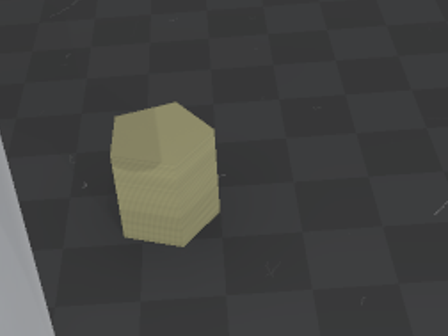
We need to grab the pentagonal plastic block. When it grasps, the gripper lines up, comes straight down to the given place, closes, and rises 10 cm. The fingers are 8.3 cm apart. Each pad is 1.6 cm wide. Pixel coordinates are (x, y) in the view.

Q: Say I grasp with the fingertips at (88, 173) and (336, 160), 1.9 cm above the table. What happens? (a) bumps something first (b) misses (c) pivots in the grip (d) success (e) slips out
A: d
